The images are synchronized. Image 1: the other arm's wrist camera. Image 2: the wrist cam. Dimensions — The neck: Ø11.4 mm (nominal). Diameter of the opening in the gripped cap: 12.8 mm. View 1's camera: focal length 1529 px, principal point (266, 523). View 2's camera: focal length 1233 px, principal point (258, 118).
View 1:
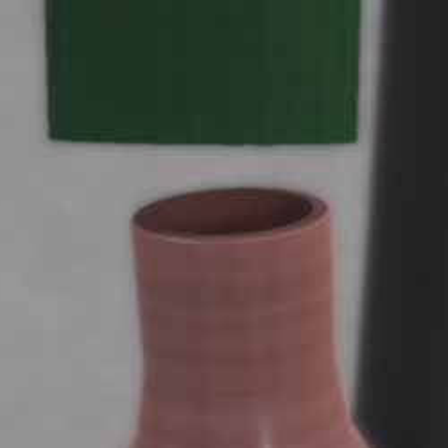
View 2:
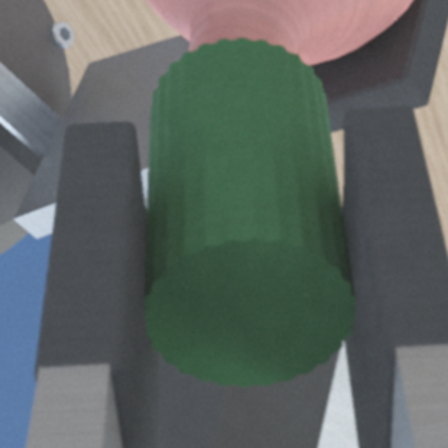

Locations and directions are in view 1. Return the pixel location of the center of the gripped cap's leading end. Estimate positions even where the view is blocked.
(203, 141)
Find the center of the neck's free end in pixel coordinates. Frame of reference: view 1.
(230, 211)
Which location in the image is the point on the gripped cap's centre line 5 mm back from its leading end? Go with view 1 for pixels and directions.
(203, 49)
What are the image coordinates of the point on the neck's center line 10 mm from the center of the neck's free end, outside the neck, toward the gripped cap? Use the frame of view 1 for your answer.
(219, 26)
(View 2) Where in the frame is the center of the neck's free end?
(228, 109)
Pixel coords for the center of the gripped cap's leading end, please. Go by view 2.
(238, 110)
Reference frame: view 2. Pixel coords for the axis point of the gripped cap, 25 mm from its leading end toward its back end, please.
(248, 290)
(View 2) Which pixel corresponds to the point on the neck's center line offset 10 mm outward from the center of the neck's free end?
(211, 176)
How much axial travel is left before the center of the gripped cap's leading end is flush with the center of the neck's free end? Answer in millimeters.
3.3 mm
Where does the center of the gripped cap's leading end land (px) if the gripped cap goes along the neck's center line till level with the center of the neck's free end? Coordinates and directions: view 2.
(243, 89)
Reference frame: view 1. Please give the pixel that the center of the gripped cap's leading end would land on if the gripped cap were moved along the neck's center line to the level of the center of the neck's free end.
(207, 198)
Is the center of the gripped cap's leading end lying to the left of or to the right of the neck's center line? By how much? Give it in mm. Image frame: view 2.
Right, 1.1 mm
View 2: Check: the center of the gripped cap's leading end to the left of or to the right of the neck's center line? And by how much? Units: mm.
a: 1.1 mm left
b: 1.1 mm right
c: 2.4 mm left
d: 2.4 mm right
b
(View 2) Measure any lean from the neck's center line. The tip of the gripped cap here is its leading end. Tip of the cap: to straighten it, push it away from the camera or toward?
Toward
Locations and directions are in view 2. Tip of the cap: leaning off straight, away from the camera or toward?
Away
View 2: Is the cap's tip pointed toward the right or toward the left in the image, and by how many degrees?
Toward the left, 10°
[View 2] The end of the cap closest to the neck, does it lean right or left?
It leans left.
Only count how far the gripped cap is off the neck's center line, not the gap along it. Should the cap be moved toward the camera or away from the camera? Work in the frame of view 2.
away from the camera
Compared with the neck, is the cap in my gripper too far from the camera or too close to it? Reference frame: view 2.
It's too close to the camera.
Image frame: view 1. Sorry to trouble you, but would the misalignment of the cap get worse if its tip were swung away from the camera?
No
